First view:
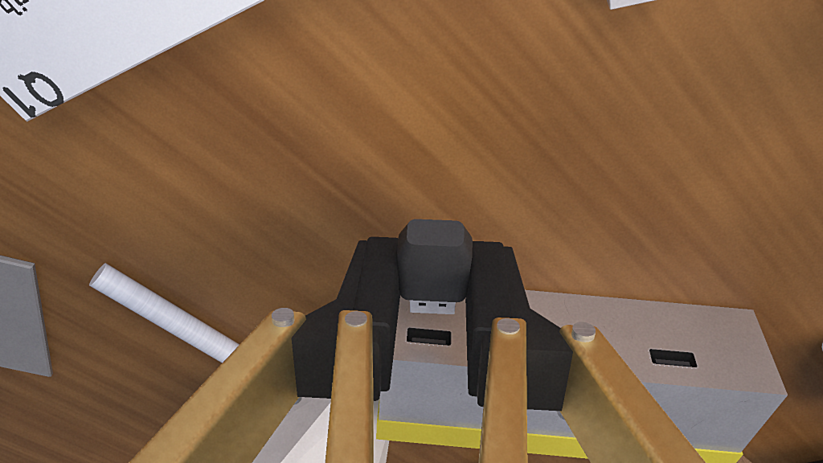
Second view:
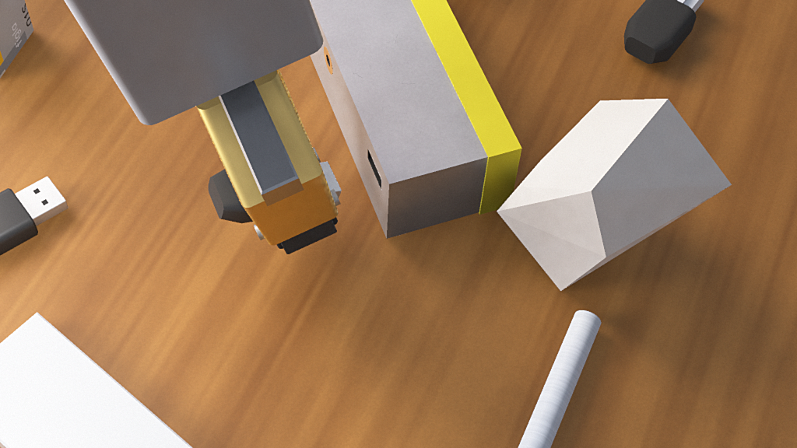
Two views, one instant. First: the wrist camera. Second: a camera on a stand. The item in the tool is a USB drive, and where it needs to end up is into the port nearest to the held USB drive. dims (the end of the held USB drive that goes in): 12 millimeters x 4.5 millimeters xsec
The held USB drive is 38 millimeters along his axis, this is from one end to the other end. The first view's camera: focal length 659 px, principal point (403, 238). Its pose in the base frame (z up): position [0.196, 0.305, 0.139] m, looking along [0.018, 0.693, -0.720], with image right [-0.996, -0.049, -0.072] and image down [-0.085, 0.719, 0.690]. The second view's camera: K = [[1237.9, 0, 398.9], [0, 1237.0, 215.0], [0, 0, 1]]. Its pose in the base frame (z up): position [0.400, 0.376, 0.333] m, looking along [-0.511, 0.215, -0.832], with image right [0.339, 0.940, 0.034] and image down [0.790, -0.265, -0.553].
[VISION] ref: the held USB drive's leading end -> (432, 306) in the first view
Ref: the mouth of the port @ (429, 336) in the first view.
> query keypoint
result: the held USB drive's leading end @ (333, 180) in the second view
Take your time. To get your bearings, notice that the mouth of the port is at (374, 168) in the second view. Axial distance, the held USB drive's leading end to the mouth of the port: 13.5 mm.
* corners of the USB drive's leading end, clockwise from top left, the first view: (410, 297), (454, 299), (454, 314), (409, 312)
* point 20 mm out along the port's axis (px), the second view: (312, 185)

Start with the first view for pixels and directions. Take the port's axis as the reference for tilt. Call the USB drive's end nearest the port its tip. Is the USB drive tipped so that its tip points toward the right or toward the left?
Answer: Its tip points toward the right.
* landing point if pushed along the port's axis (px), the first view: (428, 336)

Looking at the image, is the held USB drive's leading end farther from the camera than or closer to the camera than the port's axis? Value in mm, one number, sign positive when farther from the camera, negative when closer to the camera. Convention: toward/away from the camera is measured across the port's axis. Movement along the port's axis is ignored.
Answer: -0.1
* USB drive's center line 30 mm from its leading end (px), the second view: (241, 194)
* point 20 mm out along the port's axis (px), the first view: (434, 290)
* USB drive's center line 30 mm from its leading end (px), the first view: (434, 250)
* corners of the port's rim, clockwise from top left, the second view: (368, 148), (381, 180), (381, 189), (367, 158)

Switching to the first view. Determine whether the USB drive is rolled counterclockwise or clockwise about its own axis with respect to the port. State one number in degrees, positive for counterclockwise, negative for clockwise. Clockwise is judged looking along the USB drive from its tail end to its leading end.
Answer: +1

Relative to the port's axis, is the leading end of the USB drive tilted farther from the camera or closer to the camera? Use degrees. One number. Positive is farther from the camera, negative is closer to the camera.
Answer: +15
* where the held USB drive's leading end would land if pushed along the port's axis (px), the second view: (374, 169)

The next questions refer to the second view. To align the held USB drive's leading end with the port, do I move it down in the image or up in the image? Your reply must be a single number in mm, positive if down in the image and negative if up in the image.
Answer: 0.0
